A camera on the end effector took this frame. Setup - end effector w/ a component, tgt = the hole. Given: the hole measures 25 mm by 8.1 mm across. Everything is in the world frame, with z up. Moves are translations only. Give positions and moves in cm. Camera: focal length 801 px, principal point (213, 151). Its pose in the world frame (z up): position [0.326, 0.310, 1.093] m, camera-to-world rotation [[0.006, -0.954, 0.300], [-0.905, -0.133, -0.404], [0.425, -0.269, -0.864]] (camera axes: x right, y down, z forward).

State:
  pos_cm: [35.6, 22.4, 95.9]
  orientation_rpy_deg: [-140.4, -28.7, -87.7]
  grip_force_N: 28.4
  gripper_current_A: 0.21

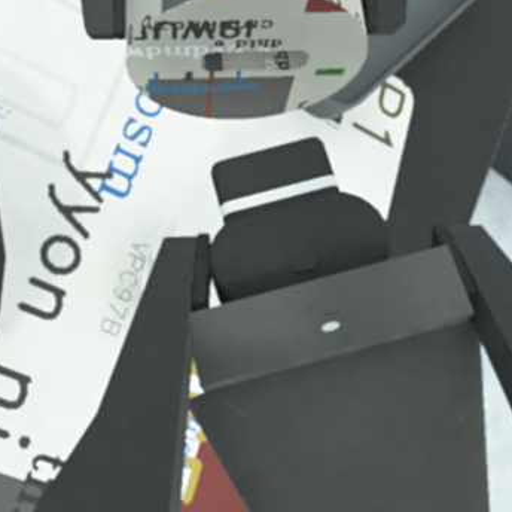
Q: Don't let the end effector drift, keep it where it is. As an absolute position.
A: [35.6, 22.4, 95.9]
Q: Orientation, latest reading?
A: [-140.4, -28.7, -87.7]
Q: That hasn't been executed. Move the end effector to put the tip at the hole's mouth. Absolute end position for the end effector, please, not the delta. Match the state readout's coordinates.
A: [38.2, 22.1, 95.0]
